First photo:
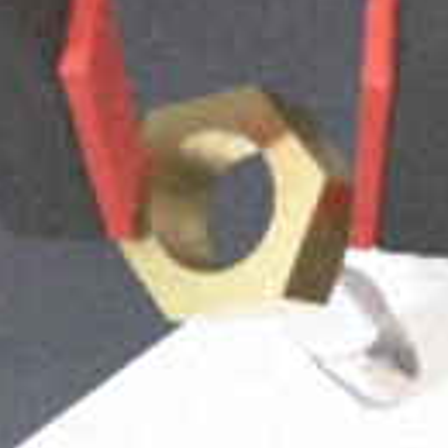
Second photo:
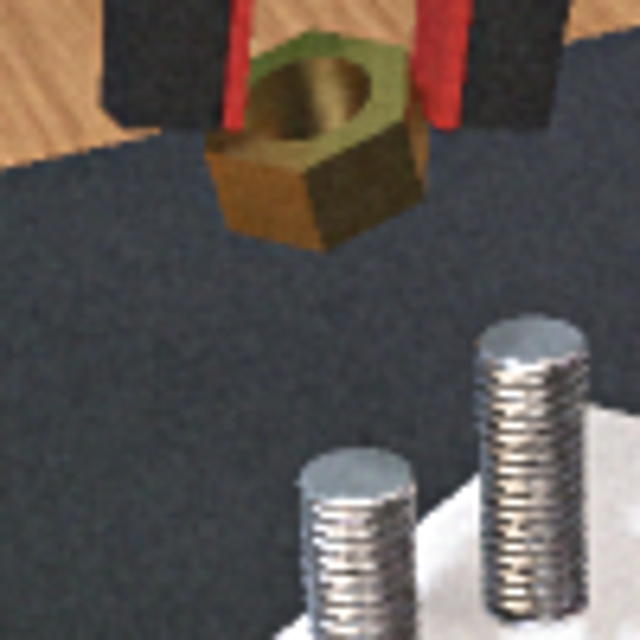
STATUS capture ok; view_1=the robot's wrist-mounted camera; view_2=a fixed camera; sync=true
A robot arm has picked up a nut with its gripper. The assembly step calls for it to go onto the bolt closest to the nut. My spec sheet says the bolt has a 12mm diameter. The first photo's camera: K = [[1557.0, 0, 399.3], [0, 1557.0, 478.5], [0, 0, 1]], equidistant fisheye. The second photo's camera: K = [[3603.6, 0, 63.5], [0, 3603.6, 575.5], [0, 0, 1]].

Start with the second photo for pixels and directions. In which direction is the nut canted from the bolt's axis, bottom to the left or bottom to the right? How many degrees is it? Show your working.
Bottom at (329, 181)
10 mm back along its center line: (306, 100)
If it were straight, that would be at (325, 85)
The difference has a component of 19.5 px to the left
At about 10.57 px/mm, that's 19.5 / 10.57 = 1.8 mm
Its tail end leans asin(1.8 / 10) = 10° that way, so its bottom points to the right
=> 10° right

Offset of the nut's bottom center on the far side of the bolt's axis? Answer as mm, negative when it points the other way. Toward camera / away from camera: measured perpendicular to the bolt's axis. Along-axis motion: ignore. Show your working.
The second photo: bottom at (329, 181), bolt at (356, 474)
The first photo: bottom at (264, 216), bolt at (333, 311)
Let g be the gap along the axis, d the offset away from the second photo's camera, and s the offset to the right in the second photo
s ≈ -1.3 mm
In the second photo it looks 28.3 mm out along the axis: 0.87 g + 0.49 d = 28.3
In the first photo it looks 0.1 mm across the axis (right is positive): 0.83 d + 0.56 s = 0.1
Solving: g = 32.0 mm, d = 1.0 mm
=> 1.0

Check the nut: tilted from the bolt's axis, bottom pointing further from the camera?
yes

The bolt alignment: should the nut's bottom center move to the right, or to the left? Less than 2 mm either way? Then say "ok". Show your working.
Bottom at (329, 181), bolt at (356, 474)
Gap along the axis ≈ 31.9 mm
Pushed straight on, it lands at (343, 470)
Its miss has a component of 13.4 px to the left
Scale that way ≈ 9.95 px/mm
Offset = 13.4 / 9.95 = 1.3 mm
=> ok
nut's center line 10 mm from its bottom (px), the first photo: (212, 202)
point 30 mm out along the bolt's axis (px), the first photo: (277, 236)
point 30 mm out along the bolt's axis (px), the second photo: (344, 203)
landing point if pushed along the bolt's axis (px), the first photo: (325, 299)
